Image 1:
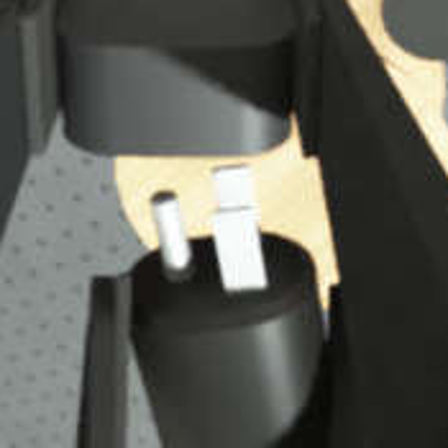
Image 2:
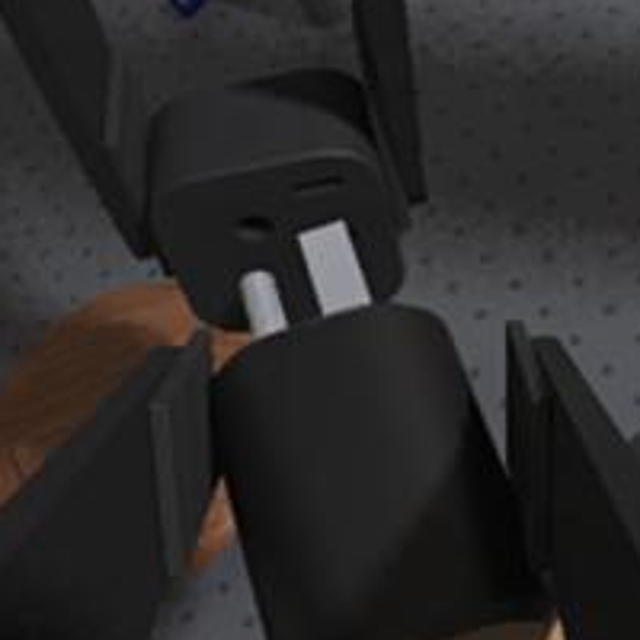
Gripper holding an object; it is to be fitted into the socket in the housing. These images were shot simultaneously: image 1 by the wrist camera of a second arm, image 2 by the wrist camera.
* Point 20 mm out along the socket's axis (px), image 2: (304, 330)
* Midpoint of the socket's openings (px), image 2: (293, 220)
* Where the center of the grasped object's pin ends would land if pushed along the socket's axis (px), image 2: (289, 206)
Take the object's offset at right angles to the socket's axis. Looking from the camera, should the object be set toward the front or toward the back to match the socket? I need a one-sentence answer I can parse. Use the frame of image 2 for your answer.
It should be set toward the back.
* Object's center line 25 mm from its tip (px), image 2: (341, 415)
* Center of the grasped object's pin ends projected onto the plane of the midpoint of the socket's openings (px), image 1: (198, 129)
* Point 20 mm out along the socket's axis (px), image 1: (198, 224)
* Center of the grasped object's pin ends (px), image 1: (198, 191)
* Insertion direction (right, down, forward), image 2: [-0.15, -0.74, 0.65]
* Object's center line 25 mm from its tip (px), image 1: (222, 306)
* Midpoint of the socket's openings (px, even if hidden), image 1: (197, 119)
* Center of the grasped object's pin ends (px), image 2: (295, 267)
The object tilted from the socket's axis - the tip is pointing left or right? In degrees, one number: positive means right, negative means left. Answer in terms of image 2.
-9
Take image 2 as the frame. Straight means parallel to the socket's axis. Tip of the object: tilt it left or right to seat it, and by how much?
Right by 9°
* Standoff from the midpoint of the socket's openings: 11.4 mm
